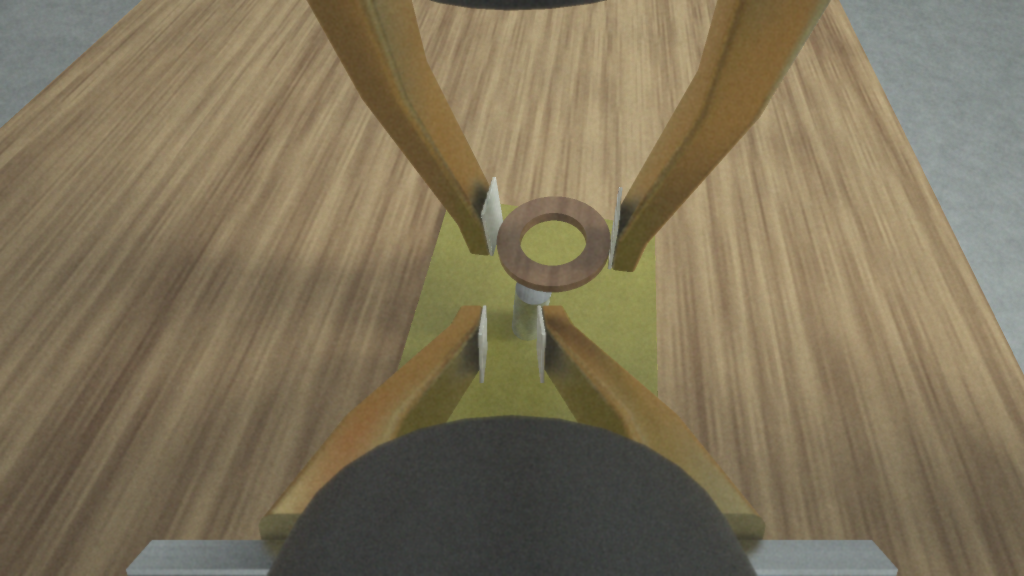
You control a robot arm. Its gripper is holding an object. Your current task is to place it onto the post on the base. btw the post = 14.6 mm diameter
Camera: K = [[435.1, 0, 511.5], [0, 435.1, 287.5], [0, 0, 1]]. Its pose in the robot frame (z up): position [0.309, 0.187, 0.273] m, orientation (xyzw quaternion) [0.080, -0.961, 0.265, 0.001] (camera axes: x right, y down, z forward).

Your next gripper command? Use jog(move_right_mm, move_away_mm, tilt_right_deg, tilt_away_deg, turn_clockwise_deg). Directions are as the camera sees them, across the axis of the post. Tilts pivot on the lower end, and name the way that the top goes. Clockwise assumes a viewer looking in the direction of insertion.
jog(-4.3, -14.8, 8, 0, 0)
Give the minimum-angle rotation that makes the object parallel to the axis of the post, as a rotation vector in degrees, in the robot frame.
[0, -8, 0]
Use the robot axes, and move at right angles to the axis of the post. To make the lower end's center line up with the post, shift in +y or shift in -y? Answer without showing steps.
+y
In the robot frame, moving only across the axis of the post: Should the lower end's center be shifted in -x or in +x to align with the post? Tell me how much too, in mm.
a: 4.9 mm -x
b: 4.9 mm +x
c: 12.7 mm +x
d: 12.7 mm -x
b
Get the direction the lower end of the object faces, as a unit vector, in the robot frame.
[-0.14, 0.00, -0.99]
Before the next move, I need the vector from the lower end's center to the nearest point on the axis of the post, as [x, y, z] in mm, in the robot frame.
[4.9, 14.6, 0.0]
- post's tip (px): (533,288)
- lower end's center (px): (553,245)
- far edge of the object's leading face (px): (560,204)
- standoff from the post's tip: 10.5 mm
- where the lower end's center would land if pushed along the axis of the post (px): (549,260)
